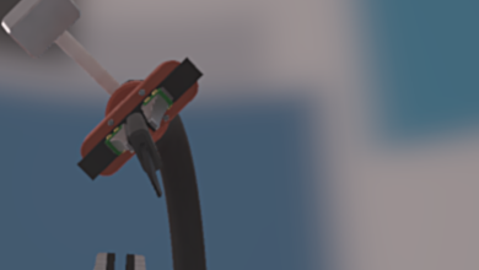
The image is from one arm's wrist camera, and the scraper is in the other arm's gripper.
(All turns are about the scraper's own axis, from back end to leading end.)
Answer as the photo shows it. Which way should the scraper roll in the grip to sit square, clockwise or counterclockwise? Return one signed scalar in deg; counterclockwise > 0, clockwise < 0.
19

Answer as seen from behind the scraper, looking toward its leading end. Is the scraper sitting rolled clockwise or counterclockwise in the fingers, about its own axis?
counterclockwise
